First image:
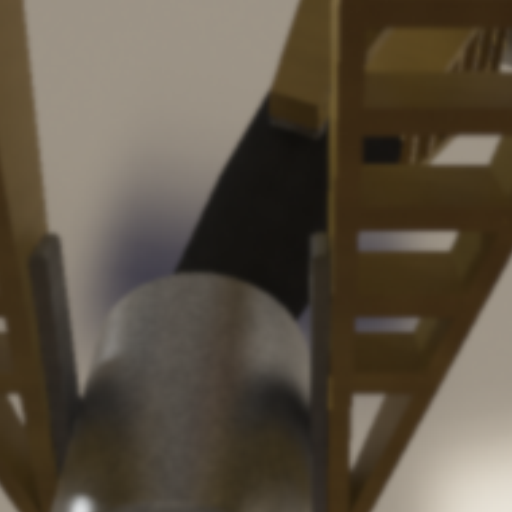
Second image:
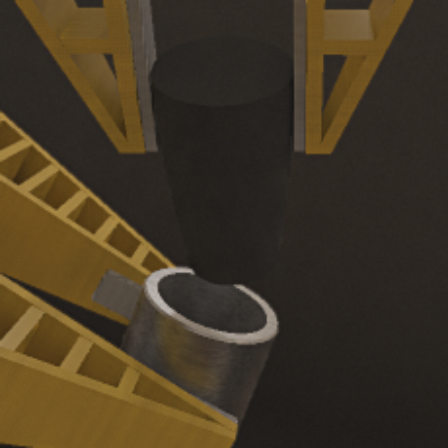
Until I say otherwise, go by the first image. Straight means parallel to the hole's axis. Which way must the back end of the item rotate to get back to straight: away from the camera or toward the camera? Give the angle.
Away from the camera, 24°
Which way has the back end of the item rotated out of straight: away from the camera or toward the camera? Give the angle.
Toward the camera, 24°
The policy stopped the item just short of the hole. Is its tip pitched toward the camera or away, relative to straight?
Its tip is pitched away from the camera.
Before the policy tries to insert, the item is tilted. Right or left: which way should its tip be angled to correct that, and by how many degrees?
Right, 20 degrees
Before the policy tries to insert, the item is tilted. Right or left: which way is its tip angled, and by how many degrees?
Left, 20 degrees
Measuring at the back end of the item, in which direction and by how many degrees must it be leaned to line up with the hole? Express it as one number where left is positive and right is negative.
+20°
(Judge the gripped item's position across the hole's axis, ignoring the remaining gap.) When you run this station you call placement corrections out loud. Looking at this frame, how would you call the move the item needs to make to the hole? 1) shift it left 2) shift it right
1
